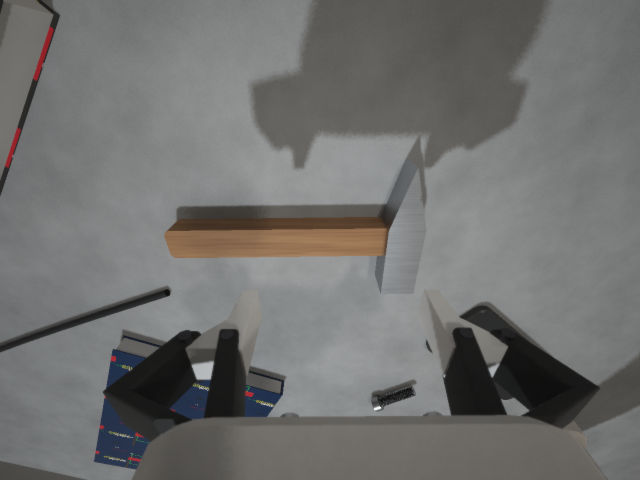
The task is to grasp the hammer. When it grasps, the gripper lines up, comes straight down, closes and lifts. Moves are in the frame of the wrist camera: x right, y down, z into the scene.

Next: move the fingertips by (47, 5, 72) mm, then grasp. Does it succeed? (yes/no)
no
